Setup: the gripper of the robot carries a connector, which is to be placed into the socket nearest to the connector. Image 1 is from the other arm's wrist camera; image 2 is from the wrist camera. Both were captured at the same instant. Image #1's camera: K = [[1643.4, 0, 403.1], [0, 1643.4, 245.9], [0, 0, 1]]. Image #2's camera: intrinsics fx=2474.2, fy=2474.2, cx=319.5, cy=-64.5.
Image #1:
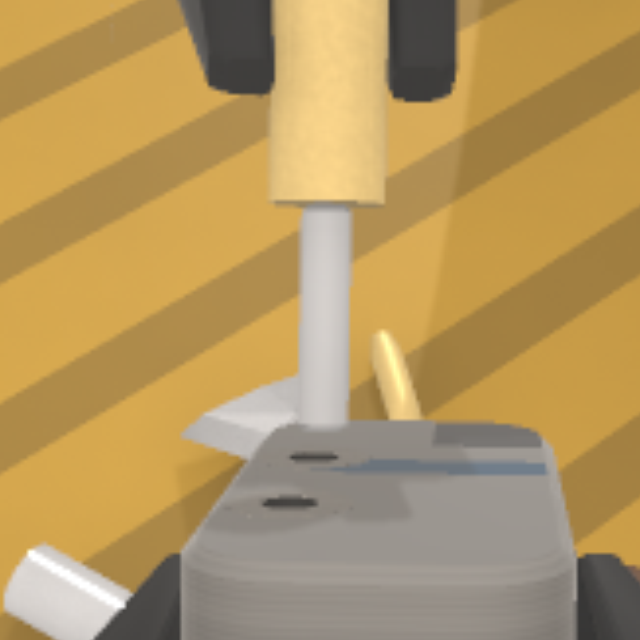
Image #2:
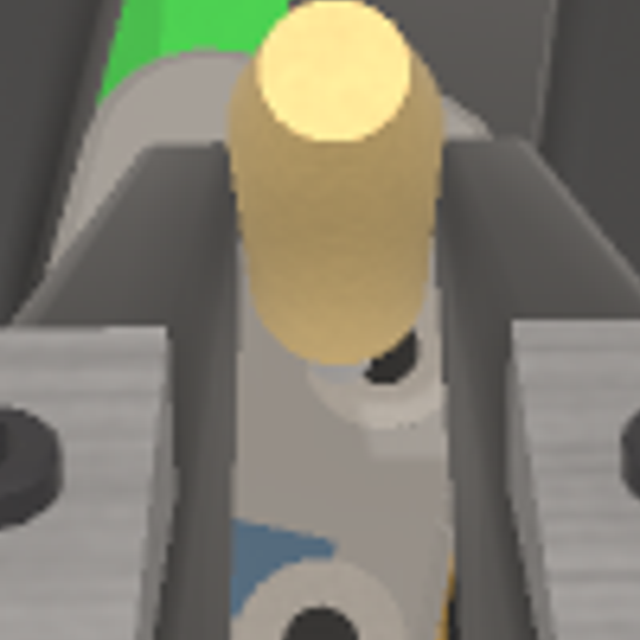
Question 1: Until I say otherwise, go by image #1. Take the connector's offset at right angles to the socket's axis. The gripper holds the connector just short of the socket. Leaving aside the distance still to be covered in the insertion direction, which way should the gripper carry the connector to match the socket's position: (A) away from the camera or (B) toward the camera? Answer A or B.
B
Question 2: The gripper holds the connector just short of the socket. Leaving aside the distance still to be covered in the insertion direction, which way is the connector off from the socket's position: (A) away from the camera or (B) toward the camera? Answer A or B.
A
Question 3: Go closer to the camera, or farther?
Closer.
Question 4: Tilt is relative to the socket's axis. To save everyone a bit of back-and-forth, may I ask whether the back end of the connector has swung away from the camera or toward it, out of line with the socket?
Away
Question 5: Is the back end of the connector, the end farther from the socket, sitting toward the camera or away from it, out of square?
Away from it
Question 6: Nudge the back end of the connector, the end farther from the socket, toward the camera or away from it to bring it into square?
Toward the camera
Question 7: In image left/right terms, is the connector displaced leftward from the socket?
No
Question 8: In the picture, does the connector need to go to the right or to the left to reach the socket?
It needs to go to the left.
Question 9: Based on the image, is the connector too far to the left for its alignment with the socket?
No
